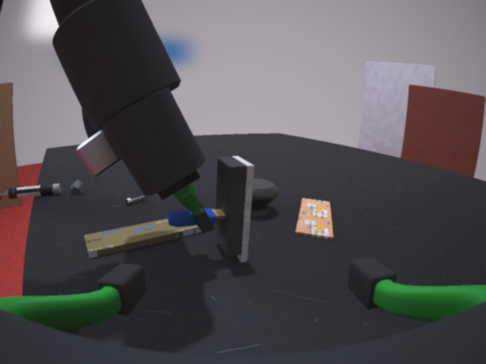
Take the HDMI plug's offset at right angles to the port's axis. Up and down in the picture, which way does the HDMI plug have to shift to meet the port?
Up
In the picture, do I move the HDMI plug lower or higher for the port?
Move it higher in the picture.
